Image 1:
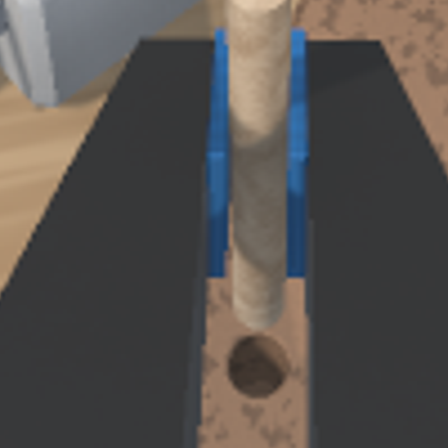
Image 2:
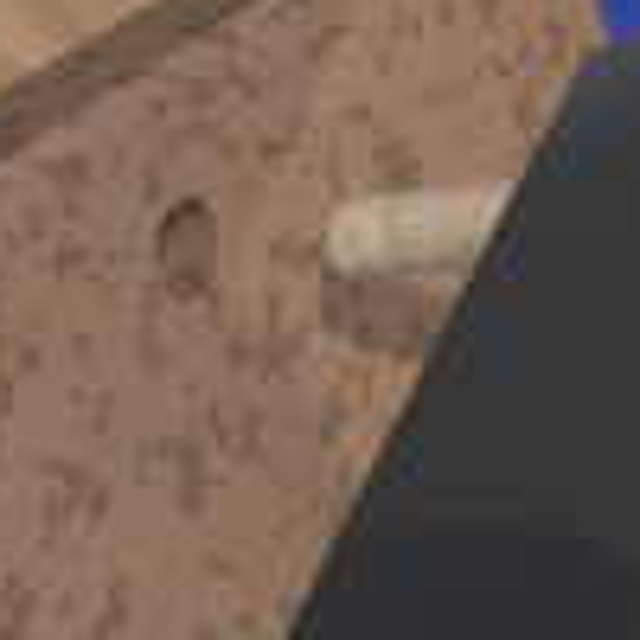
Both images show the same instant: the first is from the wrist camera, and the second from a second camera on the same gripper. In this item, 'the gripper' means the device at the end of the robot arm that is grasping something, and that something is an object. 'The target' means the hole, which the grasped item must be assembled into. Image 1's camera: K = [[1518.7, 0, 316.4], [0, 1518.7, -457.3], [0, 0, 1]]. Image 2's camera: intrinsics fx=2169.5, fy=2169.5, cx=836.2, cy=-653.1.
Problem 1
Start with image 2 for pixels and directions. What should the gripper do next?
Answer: It's lined up and straight, so slide it straight in.
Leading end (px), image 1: (259, 302)
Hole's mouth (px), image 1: (258, 363)
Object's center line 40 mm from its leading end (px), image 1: (259, 84)
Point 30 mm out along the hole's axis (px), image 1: (258, 226)
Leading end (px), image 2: (354, 236)
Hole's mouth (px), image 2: (191, 249)
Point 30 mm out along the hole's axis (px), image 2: (540, 215)
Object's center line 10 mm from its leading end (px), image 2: (473, 225)
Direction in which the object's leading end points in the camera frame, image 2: [-0.87, 0.25, 0.42]
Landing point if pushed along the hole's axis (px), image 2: (191, 252)
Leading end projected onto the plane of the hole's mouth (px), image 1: (259, 366)
